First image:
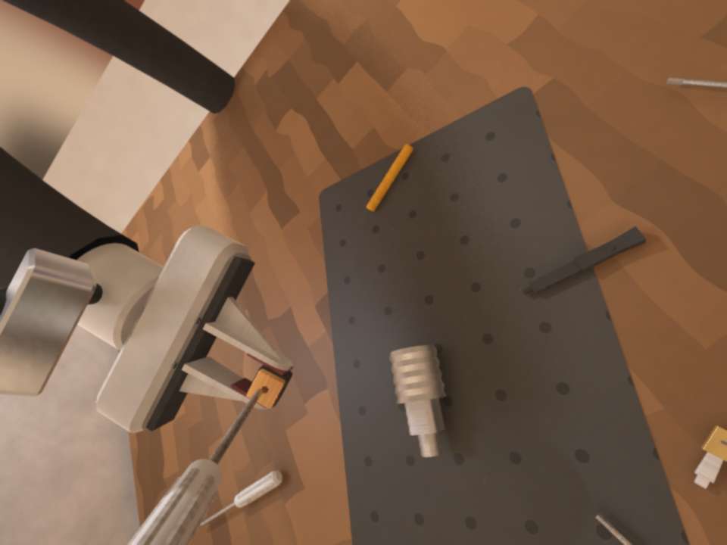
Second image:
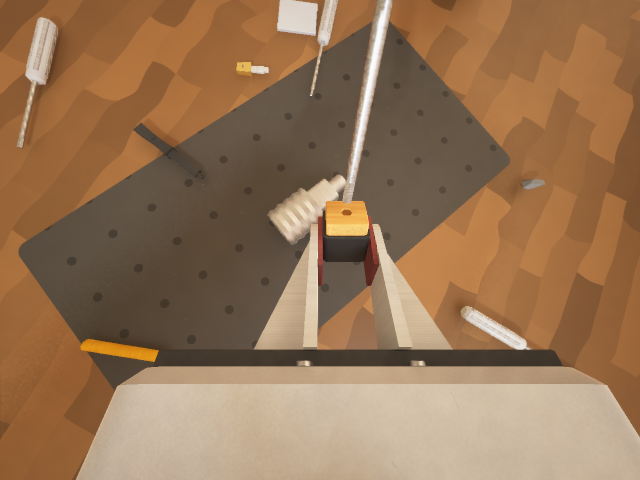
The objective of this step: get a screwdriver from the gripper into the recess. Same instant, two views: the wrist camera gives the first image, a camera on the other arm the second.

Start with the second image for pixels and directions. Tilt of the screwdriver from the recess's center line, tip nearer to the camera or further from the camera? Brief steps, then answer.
Tip at (346, 201)
50 mm back along its center line: (374, 54)
If it were straight, that would be at (361, 55)
The difference has a component of 1.8 px further from the camera
At about 0.55 px/mm, that's 1.8 / 0.55 = 3.3 mm
Its tail end leans asin(3.3 / 50) = 4° that way, so its tip points nearer to the camera
Answer: Nearer
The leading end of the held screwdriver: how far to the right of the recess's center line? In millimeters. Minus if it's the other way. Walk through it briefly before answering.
Tip at (346, 201), recess at (346, 211)
Gap along the axis ≈ 7.3 mm
Pushed straight in, it lands at (345, 214)
Its miss has a component of 0.8 px to the left
Scale that way ≈ 2.2 px/mm
Offset = 0.8 / 2.2 = 0.4 mm
Answer: -0.4
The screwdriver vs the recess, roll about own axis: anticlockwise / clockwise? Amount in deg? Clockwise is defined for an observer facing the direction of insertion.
Unclear from this view: somewhere between 2° clockwise and 33° anticlockwise. A closer look or another angle would help.
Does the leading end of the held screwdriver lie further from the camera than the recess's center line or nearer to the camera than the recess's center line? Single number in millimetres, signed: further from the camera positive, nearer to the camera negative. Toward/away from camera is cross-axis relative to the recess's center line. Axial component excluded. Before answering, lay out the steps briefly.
The second image: tip at (346, 201), recess at (346, 211)
The first image: tip at (259, 391), recess at (264, 390)
Let g be the gap along the axis, d the offset away from the second image's camera, and s the offset to the right in the second image
s ≈ -0.4 mm
In the second image it looks 4.5 mm out along the axis: 0.78 g + 0.62 d = 4.5
In the first image it looks -2.1 mm across the axis (right is positive): 1.0 d + 0.08 s = -2.1
Solving: g = 7.4 mm, d = -2.1 mm
Answer: -2.1
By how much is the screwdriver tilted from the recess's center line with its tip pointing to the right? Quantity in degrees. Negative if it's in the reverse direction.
-4
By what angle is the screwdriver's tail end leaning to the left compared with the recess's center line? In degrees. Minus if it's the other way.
-4
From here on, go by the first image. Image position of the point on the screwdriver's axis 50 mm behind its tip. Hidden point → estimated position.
(231, 434)
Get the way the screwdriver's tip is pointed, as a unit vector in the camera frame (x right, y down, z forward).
[-0.01, -0.10, 1.00]
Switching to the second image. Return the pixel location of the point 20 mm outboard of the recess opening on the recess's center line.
(350, 172)
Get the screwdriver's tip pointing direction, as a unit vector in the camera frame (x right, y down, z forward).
[-0.08, 0.73, 0.67]
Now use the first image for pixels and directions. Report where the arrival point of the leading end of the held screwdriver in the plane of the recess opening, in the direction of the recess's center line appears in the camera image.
(262, 387)
